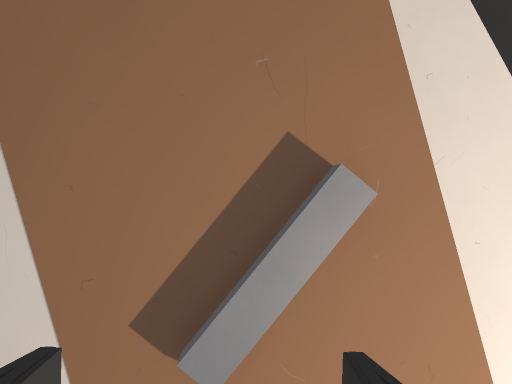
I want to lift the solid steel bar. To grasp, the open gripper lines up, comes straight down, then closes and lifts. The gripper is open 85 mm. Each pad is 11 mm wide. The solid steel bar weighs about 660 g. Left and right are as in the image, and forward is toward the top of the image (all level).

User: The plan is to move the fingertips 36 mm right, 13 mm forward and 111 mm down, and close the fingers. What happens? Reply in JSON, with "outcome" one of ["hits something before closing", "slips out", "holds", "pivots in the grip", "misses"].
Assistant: {"outcome": "pivots in the grip"}

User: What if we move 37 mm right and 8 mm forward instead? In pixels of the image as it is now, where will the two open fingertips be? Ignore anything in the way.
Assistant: (186, 338) and (459, 343)
